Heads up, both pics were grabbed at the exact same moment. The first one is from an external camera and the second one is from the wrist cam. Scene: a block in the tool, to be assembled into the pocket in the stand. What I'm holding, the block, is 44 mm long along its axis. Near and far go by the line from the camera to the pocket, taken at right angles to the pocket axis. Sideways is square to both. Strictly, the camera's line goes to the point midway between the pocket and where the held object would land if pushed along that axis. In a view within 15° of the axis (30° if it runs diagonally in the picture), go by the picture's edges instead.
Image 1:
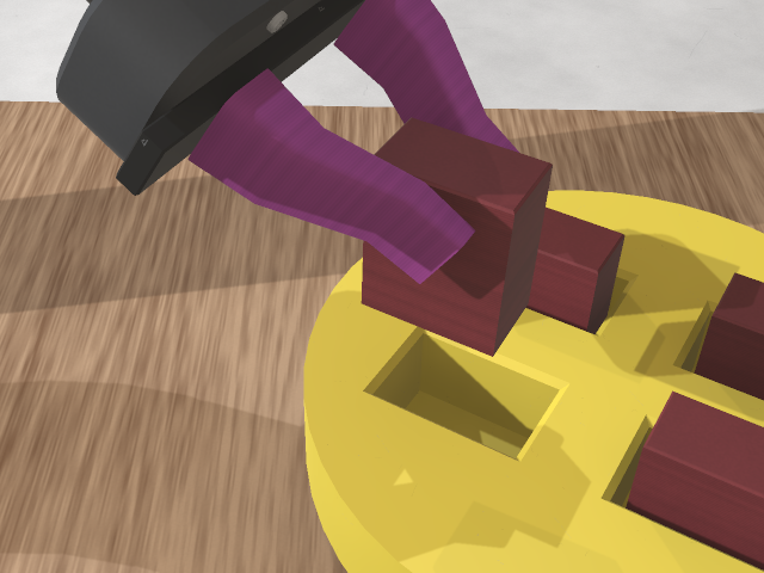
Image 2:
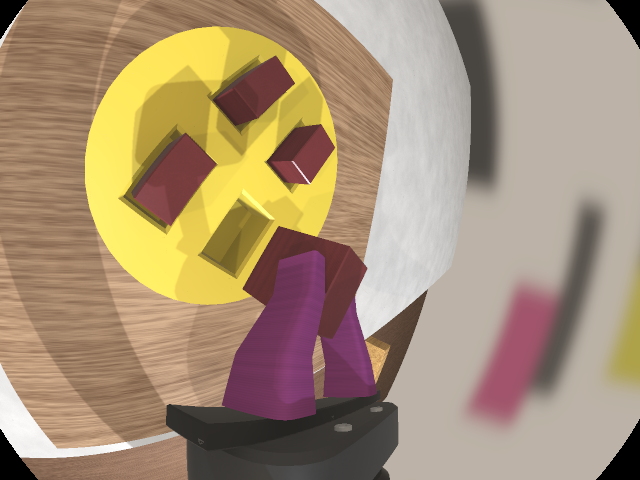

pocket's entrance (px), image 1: (467, 387)
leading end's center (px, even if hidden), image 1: (444, 305)
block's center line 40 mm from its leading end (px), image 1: (458, 177)
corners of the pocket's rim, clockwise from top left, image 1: (423, 328), (560, 384), (516, 453), (372, 389)
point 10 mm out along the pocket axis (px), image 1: (469, 361)
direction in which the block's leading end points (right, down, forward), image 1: [-0.04, 0.74, 0.67]
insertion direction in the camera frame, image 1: [-0.02, 0.76, 0.65]
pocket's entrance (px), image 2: (238, 235)
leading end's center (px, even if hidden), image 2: (273, 265)
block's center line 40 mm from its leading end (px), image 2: (333, 293)
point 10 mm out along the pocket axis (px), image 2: (247, 239)
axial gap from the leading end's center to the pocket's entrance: 33 mm
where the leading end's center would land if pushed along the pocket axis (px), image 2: (242, 248)
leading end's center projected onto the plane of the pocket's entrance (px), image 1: (437, 395)

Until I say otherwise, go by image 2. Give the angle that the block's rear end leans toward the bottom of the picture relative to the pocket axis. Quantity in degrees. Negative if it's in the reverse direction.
-1

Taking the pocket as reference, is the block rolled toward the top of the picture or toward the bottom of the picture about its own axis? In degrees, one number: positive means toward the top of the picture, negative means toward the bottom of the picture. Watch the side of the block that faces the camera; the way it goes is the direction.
-2

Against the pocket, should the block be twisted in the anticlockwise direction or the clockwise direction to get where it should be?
clockwise

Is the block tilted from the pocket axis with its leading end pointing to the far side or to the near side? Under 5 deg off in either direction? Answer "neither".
neither

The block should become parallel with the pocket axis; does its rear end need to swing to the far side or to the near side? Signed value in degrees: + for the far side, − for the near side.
-1

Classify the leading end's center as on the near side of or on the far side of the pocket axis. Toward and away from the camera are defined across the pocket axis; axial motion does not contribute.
far side

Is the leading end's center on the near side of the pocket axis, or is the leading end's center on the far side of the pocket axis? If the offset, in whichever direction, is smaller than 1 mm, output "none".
far side
